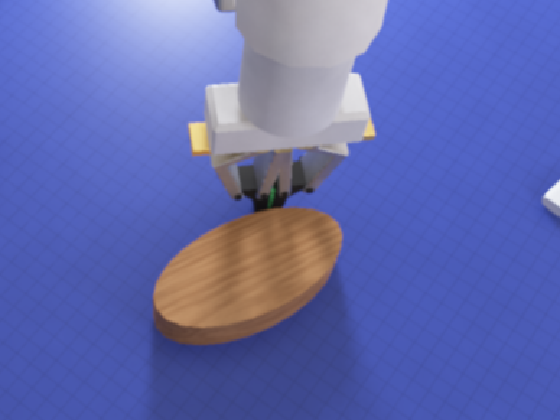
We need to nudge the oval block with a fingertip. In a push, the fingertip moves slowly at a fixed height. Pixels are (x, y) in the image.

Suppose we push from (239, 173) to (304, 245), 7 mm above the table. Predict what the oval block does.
It slides, and turns clockwise by about 25° (seen from above).
